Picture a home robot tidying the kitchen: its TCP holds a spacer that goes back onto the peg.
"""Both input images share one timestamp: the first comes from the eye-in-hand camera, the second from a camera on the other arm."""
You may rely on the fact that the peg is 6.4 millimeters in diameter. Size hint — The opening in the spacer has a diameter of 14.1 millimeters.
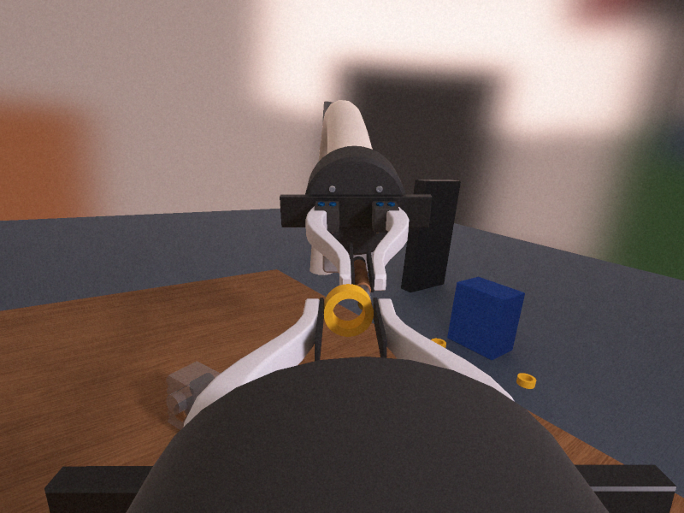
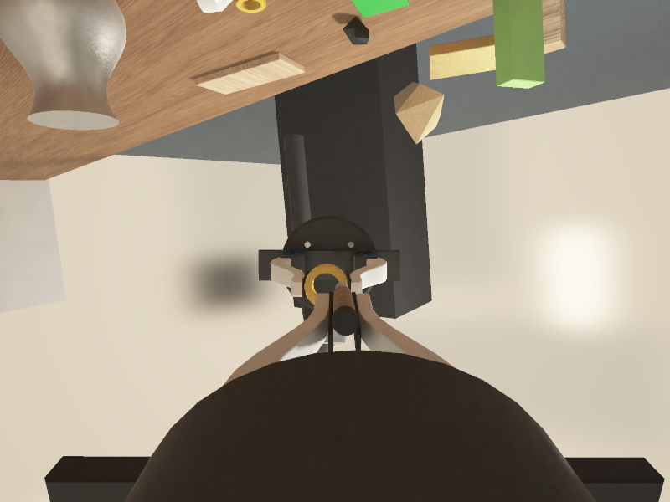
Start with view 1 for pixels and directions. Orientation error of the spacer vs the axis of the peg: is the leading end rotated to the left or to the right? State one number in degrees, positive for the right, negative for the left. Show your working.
Leading end at (347, 306)
10 mm back along its center line: (348, 315)
If it were straight, that would be at (348, 315)
The difference has a component of 0.9 px to the right
At about 2.34 px/mm, that's 0.9 / 2.34 = 0.4 mm
Its rear end leans asin(0.4 / 10) = 2° that way, so its leading end points to the left
Final answer: -2
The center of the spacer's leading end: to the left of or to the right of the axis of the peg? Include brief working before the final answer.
Leading end at (347, 306), peg at (364, 304)
Gap along the axis ≈ 2.7 mm
Pushed straight on, it lands at (347, 303)
Its miss has a component of 17.3 px to the left
Scale that way ≈ 2.19 px/mm
Offset = 17.3 / 2.19 = 7.9 mm
Final answer: left
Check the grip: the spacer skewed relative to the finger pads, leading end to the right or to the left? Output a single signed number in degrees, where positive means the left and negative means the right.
+2
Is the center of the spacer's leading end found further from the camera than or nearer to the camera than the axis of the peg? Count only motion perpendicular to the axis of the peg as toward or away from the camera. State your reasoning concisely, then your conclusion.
Leading end at (347, 306), peg at (364, 304)
Gap along the axis ≈ 2.7 mm
Pushed straight on, it lands at (347, 303)
Its miss has a component of 1.8 px nearer to the camera
Scale that way ≈ 2.04 px/mm
Offset = 1.8 / 2.04 = 0.9 mm
Final answer: nearer
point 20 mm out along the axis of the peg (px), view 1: (367, 322)
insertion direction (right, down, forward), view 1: [0.00, -0.26, 0.96]
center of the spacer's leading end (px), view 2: (325, 287)
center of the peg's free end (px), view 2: (341, 287)
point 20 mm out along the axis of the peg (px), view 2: (341, 281)
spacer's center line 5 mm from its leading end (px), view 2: (326, 285)
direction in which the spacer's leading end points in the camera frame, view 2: [-0.04, 0.08, -1.00]
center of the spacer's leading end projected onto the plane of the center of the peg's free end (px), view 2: (325, 288)
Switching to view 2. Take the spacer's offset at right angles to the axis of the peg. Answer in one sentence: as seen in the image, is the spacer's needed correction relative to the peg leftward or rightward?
Its needed correction is rightward.
